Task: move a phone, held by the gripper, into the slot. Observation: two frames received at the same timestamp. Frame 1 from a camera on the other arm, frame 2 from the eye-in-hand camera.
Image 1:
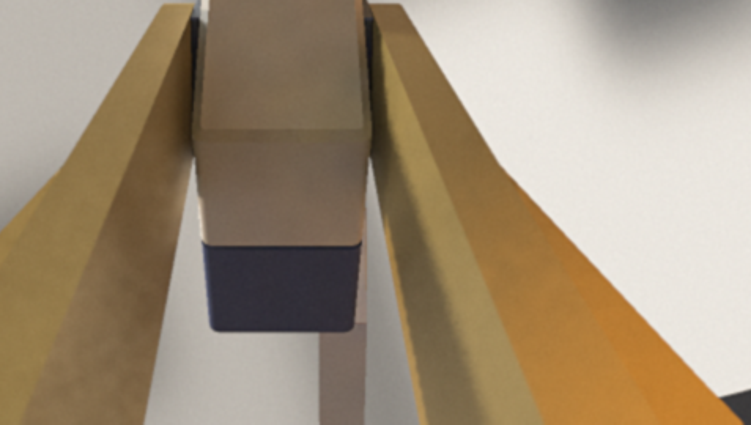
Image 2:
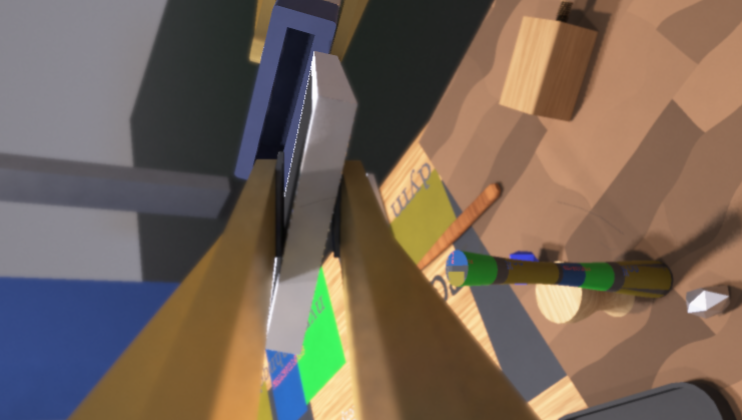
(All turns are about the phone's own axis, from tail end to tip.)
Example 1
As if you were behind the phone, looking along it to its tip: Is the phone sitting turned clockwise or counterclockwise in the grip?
Clockwise
